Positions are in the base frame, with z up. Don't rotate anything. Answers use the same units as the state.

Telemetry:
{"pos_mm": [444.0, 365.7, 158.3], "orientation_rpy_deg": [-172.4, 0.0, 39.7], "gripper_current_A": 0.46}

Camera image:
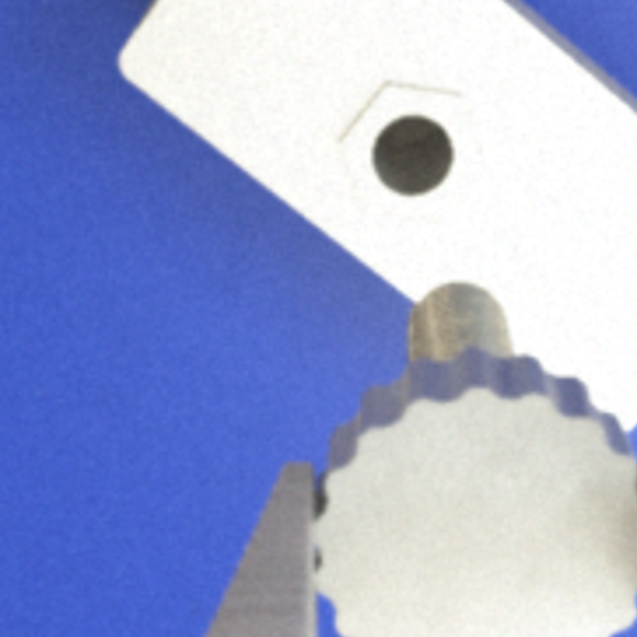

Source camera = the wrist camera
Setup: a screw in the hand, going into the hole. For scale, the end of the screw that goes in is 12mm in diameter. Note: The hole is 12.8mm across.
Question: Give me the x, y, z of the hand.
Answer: [444.0, 365.7, 158.3]

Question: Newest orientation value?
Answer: [-172.4, 0.0, 39.7]

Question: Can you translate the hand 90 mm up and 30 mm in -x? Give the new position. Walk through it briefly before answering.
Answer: Now at [444.0, 365.7, 158.3]
Move by [-30.0, 0.0, 90.0]
x: 444.0 - 30.0 = 414.0
y: 365.7 + 0.0 = 365.7
z: 158.3 + 90.0 = 248.3
=> [414.0, 365.7, 248.3]
